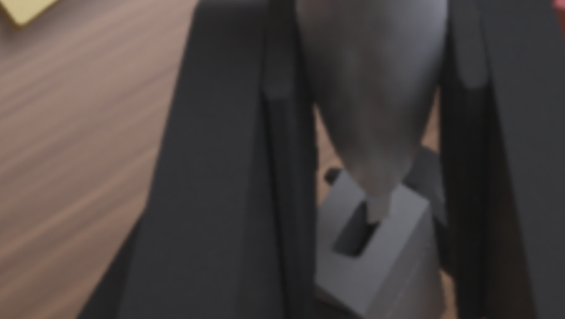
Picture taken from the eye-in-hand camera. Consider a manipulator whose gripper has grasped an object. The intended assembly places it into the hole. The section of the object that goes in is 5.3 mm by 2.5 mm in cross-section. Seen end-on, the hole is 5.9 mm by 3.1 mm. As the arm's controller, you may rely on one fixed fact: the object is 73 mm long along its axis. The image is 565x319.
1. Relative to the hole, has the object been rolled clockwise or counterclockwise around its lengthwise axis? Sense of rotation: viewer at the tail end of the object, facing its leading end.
counterclockwise
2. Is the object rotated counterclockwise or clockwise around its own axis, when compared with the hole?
counterclockwise
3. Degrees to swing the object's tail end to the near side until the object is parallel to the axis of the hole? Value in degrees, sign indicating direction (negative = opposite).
-4
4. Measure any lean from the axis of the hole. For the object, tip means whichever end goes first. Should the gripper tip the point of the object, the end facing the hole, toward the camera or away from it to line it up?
Toward the camera
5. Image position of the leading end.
(380, 195)
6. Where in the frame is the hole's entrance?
(357, 230)
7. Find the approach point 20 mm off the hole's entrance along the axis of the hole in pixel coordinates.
(334, 161)
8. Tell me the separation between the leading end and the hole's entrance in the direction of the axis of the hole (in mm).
9
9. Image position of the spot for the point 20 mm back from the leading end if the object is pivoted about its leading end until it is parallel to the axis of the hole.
(359, 116)
